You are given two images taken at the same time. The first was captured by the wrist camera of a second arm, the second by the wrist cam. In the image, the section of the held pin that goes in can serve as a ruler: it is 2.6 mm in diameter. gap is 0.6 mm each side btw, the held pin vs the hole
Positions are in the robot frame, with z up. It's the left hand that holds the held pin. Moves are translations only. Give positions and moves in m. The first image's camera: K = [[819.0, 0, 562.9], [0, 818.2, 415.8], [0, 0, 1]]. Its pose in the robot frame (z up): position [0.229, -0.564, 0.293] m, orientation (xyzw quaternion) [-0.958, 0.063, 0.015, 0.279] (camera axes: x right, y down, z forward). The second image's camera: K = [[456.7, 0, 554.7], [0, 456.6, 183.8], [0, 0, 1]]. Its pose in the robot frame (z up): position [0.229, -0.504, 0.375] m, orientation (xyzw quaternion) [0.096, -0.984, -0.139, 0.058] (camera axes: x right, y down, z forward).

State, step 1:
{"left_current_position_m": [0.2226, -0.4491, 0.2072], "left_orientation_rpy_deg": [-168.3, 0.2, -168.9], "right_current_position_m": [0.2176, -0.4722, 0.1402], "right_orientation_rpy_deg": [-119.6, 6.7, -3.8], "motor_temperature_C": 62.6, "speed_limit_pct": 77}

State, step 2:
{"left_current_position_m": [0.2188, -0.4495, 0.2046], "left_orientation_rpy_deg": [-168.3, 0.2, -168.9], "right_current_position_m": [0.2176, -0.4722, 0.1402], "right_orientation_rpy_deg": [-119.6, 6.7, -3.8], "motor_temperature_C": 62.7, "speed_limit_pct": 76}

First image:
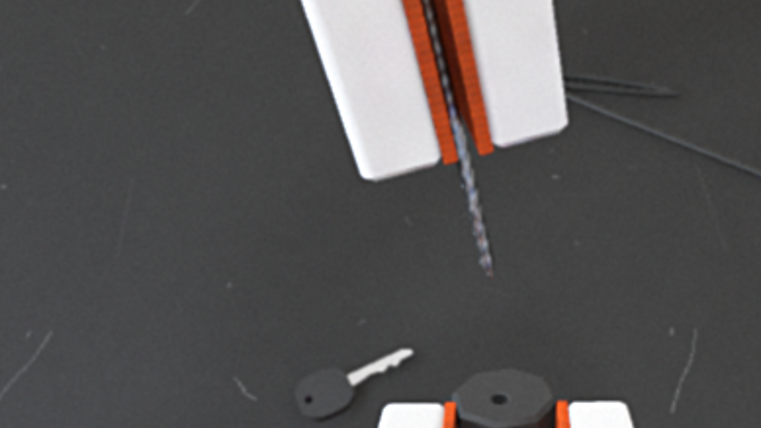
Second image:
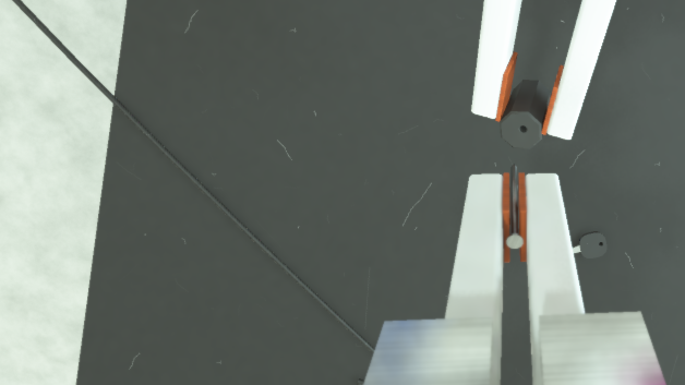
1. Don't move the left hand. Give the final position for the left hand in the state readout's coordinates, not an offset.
[0.2188, -0.4495, 0.2046]
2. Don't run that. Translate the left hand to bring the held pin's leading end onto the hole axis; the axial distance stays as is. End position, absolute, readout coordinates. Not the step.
[0.2195, -0.4524, 0.2057]
